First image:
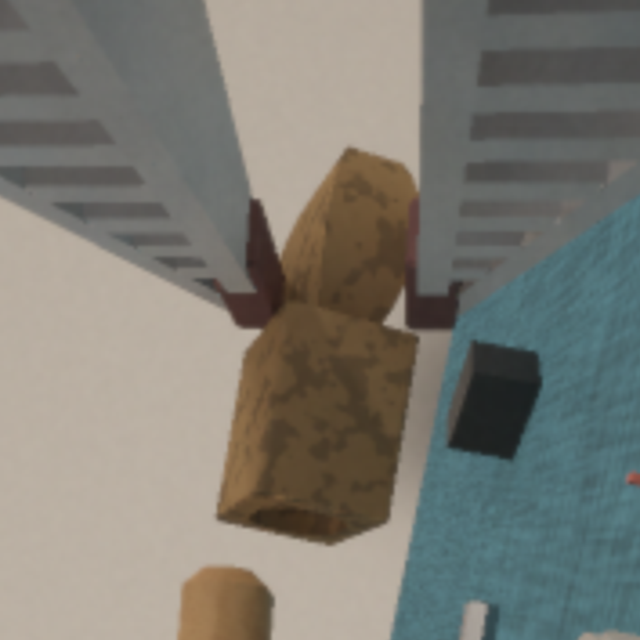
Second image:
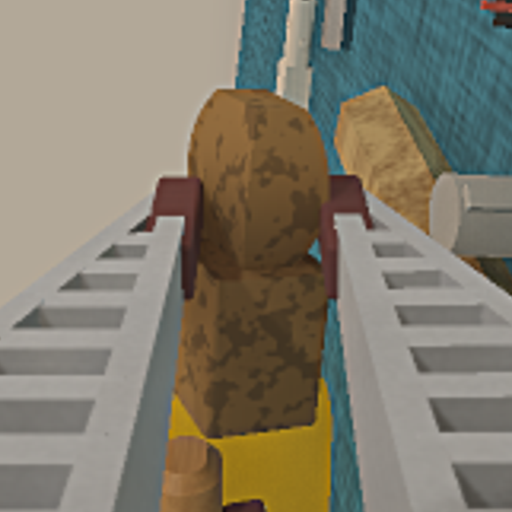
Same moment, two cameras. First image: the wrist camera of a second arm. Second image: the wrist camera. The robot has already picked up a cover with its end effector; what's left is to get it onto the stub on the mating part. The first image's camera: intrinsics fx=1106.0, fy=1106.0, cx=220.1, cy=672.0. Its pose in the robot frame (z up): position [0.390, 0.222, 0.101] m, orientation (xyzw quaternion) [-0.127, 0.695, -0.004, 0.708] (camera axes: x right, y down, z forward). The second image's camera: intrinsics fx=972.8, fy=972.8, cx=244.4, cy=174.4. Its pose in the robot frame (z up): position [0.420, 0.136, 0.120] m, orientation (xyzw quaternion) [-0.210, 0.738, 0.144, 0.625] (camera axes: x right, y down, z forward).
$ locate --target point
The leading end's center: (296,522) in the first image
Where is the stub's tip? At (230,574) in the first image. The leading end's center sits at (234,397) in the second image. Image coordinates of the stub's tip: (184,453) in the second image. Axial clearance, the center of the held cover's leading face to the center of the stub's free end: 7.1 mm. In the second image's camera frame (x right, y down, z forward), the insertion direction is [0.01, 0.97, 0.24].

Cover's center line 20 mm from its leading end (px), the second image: (246,260)

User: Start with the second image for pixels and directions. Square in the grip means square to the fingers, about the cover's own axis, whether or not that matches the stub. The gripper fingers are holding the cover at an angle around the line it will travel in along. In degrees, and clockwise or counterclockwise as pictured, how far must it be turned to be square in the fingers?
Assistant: 23 degrees, clockwise
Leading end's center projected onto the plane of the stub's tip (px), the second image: (235,443)

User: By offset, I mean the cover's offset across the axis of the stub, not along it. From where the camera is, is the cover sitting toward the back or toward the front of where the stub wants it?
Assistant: back

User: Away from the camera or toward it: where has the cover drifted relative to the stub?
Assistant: Away from it
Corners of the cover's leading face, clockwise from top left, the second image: (158,370), (259,359), (318,425), (205,441)

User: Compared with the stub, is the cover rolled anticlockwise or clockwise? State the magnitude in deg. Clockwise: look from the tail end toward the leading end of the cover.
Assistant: 23° anticlockwise

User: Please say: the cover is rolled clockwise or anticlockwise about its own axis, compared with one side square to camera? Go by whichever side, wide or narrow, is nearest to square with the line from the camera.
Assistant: Anticlockwise

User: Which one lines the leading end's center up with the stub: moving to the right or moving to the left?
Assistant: Left
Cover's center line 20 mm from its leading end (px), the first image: (325,356)
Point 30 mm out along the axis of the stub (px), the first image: (251,322)
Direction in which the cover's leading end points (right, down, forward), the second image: [-0.08, 0.96, 0.26]
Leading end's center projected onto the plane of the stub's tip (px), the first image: (292,581)

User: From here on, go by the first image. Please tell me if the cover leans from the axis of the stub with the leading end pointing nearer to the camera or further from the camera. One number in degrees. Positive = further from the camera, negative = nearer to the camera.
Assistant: 2

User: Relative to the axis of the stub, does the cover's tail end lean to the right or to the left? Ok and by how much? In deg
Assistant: 5° right

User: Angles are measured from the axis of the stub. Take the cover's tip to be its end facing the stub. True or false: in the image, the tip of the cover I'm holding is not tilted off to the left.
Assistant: False
